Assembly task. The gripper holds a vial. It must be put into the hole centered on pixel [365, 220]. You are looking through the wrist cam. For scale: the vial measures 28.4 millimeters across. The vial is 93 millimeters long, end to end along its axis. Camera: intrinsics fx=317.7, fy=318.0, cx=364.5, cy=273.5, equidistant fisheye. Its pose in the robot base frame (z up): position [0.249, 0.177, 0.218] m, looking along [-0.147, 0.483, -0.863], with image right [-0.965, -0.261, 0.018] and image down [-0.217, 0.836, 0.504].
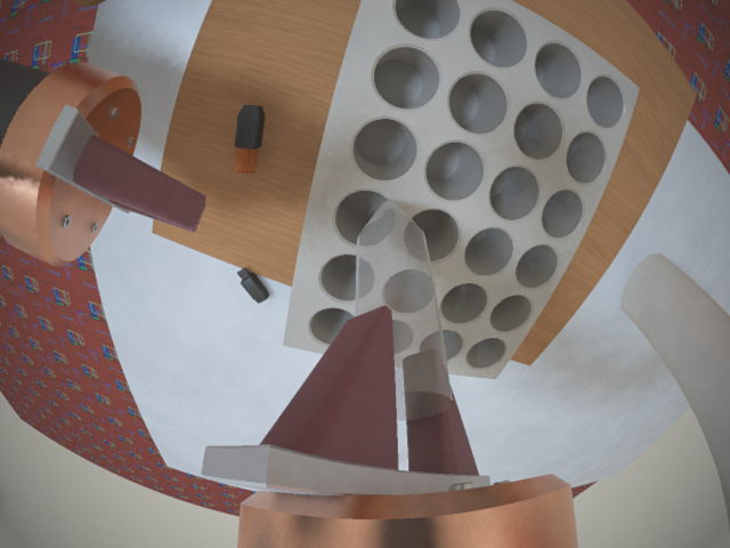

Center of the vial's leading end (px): (388, 207)
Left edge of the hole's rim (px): (335, 224)
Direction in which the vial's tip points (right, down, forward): [0.00, -0.75, 0.66]
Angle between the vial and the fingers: 0.0 degrees
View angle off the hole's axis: 20.6 degrees
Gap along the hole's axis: 4.3 mm
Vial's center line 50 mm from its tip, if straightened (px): (401, 255)
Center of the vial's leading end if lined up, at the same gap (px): (365, 223)
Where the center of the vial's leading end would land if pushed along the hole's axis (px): (387, 204)
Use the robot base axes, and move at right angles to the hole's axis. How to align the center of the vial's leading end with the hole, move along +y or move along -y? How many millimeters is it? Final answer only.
+y, 10.5 mm
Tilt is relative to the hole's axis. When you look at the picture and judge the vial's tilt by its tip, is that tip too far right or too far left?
The tip is too far right.
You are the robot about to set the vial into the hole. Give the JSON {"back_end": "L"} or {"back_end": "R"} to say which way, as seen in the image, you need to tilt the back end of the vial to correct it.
{"back_end": "R"}
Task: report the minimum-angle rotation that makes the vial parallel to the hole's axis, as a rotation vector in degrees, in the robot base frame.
[18, 4, 0]
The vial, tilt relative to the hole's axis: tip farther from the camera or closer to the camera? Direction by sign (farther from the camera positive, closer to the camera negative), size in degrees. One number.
-17.9
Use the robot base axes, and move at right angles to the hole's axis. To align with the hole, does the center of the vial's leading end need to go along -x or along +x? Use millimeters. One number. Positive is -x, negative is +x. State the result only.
-8.3
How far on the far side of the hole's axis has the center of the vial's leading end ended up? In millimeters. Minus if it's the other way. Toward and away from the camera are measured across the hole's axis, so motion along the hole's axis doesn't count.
-6.2
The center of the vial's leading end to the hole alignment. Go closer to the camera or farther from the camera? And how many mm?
Farther, 6.2 mm
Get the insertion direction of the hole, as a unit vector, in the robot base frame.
[0.00, 0.00, -1.00]
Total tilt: 18.3 degrees
